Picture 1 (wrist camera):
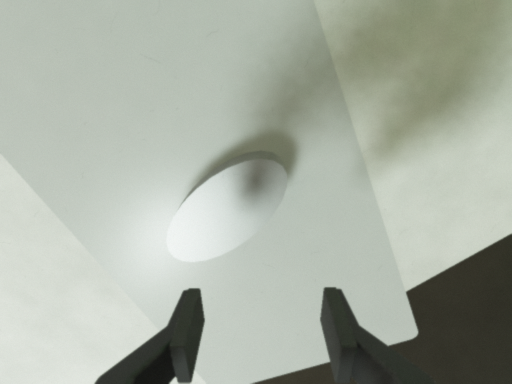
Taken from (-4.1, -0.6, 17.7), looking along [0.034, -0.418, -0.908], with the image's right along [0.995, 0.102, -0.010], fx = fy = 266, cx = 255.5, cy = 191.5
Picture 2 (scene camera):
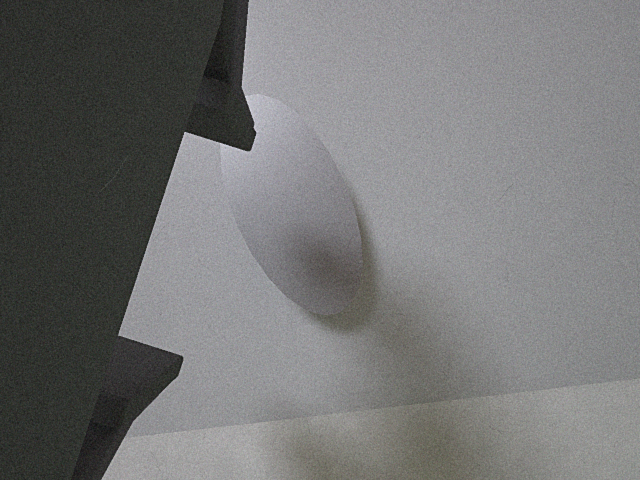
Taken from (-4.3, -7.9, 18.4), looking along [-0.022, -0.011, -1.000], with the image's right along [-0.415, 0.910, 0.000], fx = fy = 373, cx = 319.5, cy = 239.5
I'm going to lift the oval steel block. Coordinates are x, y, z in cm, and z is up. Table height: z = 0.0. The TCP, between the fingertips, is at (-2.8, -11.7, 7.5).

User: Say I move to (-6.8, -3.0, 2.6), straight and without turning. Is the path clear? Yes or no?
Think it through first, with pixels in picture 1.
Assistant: Path of the gripper's tip: (262, 304) to (205, 112)
Height above the table: 7.5 cm to 2.6 cm
Nothing is in the way.
Answer: Yes
